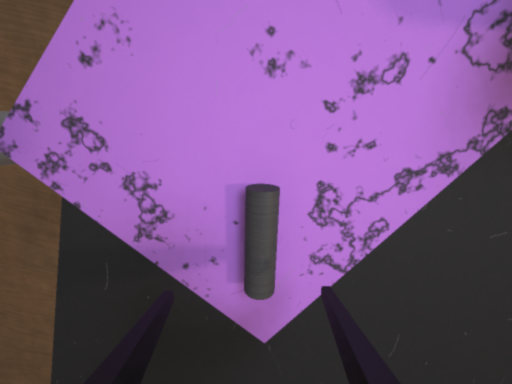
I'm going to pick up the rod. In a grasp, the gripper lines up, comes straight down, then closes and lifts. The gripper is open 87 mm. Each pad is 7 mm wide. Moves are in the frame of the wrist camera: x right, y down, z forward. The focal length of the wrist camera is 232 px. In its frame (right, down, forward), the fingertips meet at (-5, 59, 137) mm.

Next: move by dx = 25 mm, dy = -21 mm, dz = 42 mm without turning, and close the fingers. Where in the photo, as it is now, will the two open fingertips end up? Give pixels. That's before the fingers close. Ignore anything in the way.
(224, 243) and (338, 240)

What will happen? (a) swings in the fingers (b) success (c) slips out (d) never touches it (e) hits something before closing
b

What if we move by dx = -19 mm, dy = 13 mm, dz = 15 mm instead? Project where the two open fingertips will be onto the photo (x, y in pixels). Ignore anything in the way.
(153, 303) and (285, 300)

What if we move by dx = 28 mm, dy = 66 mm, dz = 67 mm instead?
(232, 336) and (331, 333)

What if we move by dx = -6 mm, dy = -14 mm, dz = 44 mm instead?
(186, 251) and (297, 247)

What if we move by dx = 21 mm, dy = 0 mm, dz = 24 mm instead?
(216, 279) and (341, 275)
